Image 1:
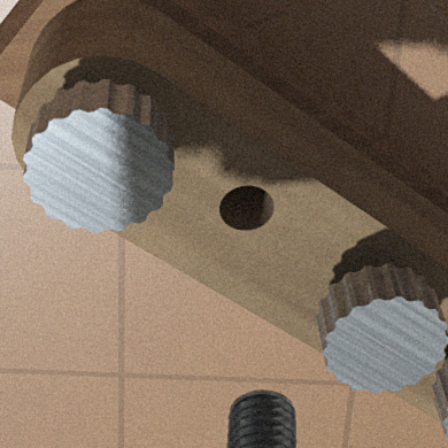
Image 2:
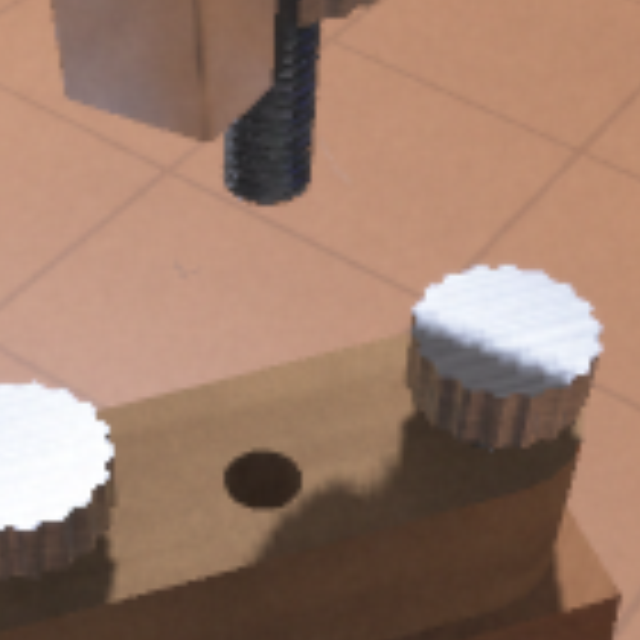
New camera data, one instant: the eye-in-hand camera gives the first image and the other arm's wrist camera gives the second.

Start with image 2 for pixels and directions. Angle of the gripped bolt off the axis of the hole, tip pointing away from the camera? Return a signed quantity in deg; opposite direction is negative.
-5.5

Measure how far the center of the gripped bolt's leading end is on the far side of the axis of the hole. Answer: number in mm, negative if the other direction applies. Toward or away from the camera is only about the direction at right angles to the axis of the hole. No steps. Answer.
1.3

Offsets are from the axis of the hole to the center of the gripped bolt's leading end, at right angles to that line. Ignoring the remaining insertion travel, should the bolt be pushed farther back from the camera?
No.
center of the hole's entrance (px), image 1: (246, 208)
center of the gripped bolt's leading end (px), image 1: (262, 411)
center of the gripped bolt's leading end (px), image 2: (266, 181)
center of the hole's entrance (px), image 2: (262, 479)
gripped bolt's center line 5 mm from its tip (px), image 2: (268, 132)
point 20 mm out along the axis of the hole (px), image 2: (267, 345)
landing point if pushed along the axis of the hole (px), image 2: (258, 470)
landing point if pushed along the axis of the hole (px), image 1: (240, 214)
